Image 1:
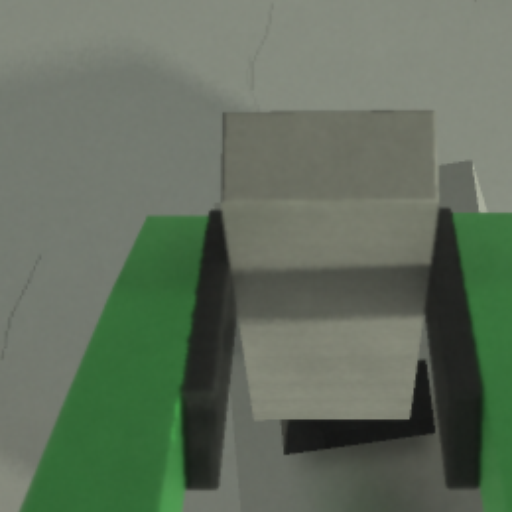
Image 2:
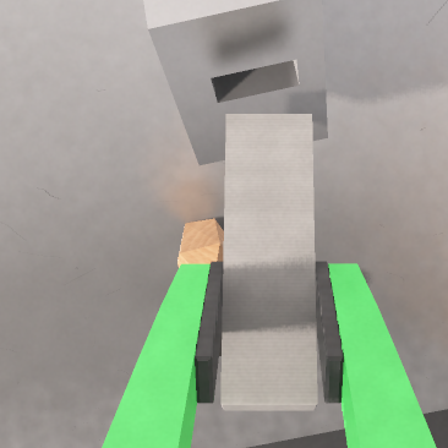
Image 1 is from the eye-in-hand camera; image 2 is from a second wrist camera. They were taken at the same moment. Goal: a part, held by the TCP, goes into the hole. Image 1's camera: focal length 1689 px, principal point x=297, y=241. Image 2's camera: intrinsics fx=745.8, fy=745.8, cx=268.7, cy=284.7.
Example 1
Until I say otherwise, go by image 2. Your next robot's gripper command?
Tilt the part's rear end 11° right and 3° toward the camera, pivoting on its tip. Turn it 5° counterclockwise, as seen from its rear end. Shift the part 0.7 mm left. Then push it straight in.
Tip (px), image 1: x=331, y=384
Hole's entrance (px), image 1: x=355, y=407
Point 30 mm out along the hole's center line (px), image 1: x=295, y=330
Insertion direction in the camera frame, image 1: [0.20, 0.32, 0.93]
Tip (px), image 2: x=269, y=123
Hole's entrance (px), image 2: x=256, y=81
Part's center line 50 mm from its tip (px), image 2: x=269, y=398
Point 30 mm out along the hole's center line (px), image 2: x=287, y=225
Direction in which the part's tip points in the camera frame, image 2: [0.00, -0.96, 0.29]
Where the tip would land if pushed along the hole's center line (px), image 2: x=260, y=81
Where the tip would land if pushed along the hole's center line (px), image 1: x=347, y=405
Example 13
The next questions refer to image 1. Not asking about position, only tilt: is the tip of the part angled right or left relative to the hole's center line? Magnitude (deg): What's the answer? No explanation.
Left, 11°
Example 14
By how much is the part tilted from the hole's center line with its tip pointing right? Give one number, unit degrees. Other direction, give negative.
-11
